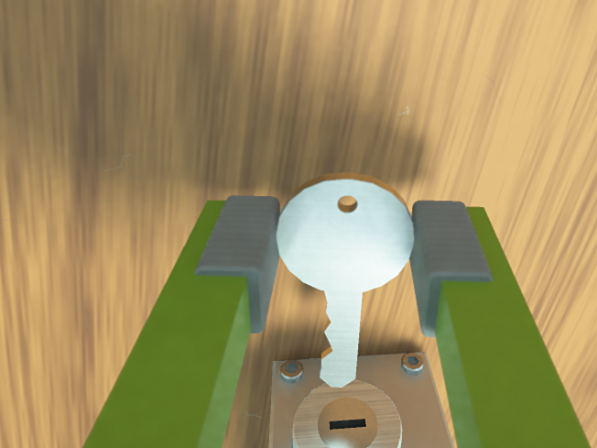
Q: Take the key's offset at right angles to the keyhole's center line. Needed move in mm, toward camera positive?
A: 2.5 mm
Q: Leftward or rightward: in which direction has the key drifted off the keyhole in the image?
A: Leftward
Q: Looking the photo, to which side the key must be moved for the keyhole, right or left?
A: Right
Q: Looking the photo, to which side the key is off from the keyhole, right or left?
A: Left
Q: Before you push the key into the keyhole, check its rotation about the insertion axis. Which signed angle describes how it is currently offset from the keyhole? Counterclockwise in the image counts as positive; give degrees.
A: -6°
